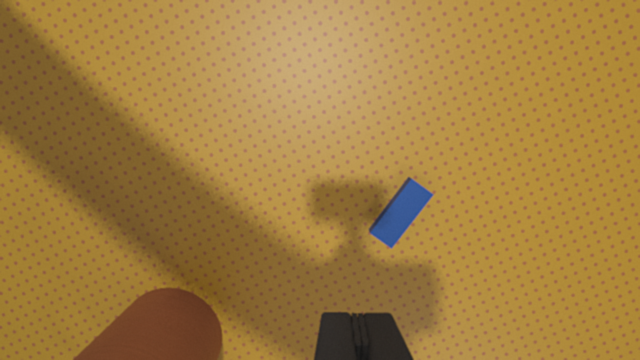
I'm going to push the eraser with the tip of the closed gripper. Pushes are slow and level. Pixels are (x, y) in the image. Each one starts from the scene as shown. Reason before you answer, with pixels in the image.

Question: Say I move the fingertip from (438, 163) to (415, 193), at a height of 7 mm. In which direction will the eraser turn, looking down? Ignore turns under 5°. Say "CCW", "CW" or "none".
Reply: Center of mass: (400, 212)
The line of the push goes through the center of mass.
That leaves almost no lever to turn it.
Answer: none

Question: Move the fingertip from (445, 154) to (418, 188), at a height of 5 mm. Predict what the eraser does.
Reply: Center of mass: (400, 212)
The line of the push goes through the center of mass.
That leaves almost no lever to turn it.
Answer: It slides along with almost no turn.

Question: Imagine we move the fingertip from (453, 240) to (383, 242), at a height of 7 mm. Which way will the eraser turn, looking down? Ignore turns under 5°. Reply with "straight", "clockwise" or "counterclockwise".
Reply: Center of mass: (400, 212)
Looking along the push, its line passes 24 mm left of the center of mass.
Pushing on the left turns it clockwise.
Answer: clockwise

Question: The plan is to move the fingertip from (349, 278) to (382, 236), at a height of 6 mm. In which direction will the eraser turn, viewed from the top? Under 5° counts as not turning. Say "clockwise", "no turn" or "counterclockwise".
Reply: Center of mass: (400, 212)
The line of the push goes through the center of mass.
That leaves almost no lever to turn it.
Answer: no turn

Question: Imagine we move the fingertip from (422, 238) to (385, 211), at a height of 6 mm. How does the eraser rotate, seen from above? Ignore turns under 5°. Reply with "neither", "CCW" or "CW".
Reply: Center of mass: (400, 212)
Looking along the push, its line passes 6 mm left of the center of mass.
Pushing on the left turns it clockwise.
Answer: CW

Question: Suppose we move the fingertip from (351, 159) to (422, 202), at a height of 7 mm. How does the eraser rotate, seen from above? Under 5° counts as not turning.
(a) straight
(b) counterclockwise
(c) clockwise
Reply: Center of mass: (400, 212)
Looking along the push, its line passes 16 mm left of the center of mass.
Pushing on the left turns it clockwise.
Answer: c
